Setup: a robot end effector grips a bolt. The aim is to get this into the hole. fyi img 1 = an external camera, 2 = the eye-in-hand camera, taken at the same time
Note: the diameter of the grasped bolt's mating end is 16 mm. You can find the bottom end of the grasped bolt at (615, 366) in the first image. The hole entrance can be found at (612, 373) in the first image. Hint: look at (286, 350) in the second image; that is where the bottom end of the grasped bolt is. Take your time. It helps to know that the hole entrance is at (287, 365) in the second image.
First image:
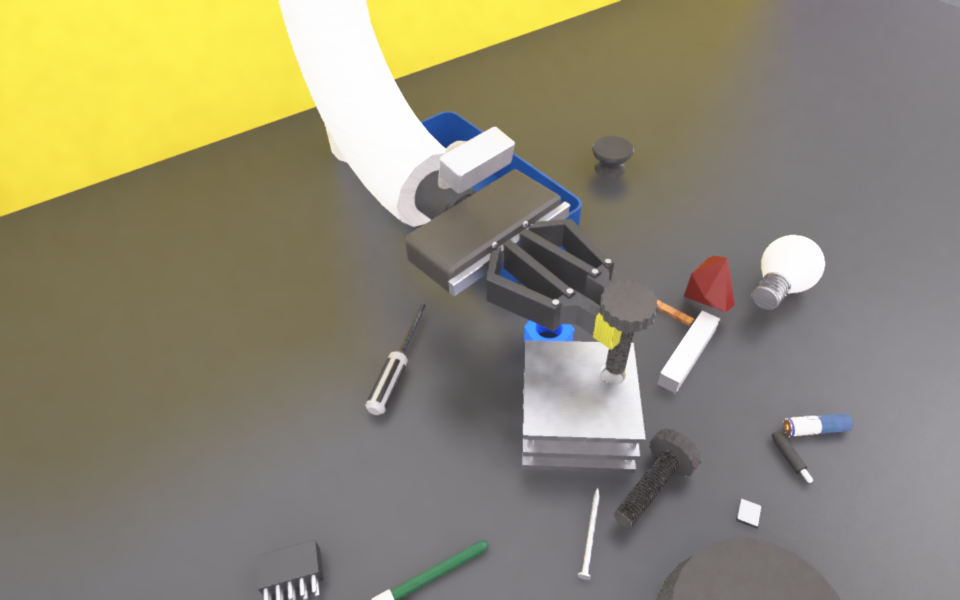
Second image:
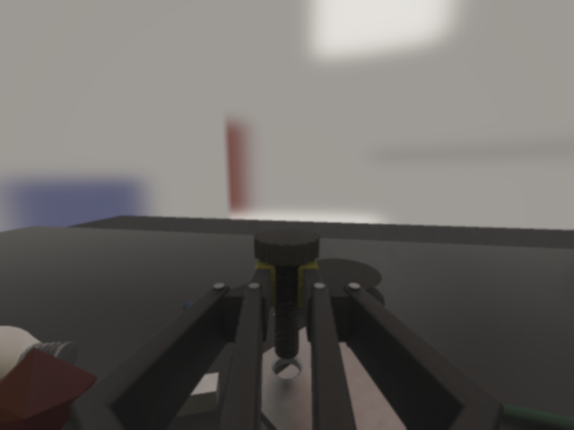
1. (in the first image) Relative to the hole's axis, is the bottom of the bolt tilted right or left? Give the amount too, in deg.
0°
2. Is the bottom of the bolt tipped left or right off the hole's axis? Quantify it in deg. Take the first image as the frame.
0°
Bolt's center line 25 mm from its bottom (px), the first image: (619, 347)
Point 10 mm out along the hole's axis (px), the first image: (614, 366)
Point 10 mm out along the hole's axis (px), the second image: (287, 352)
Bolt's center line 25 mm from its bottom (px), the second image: (286, 316)
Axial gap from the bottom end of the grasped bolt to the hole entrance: 10 mm
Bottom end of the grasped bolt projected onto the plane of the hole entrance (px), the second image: (286, 364)
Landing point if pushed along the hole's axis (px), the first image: (613, 374)
